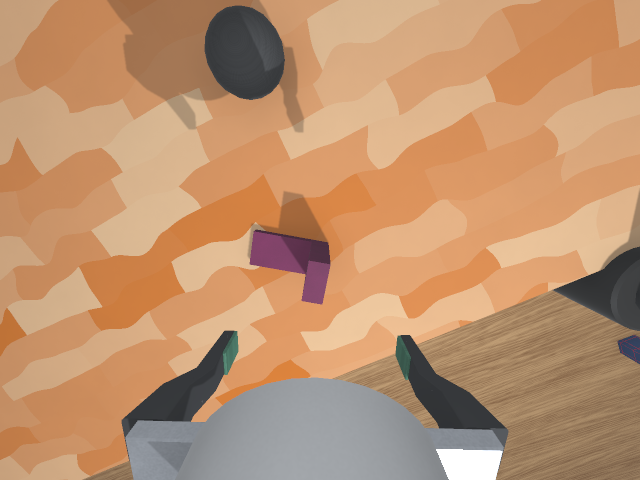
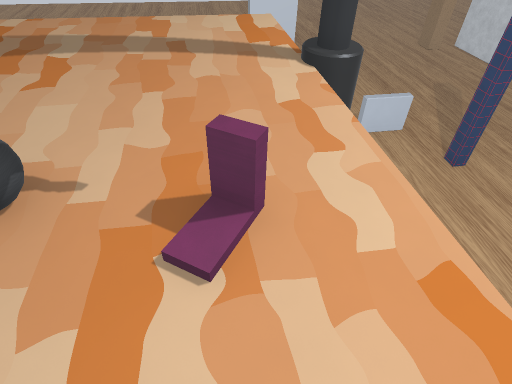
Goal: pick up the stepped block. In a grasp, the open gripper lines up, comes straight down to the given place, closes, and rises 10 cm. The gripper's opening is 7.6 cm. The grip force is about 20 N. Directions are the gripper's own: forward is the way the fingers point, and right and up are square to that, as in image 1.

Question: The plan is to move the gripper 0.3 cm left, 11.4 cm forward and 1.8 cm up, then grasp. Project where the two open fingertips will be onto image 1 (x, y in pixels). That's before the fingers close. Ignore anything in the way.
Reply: (273, 243) and (359, 245)

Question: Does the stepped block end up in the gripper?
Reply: No

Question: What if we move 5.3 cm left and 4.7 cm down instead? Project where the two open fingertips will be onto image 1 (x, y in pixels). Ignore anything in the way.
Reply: (142, 416) and (286, 420)

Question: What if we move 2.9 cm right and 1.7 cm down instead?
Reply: (298, 372) and (451, 376)
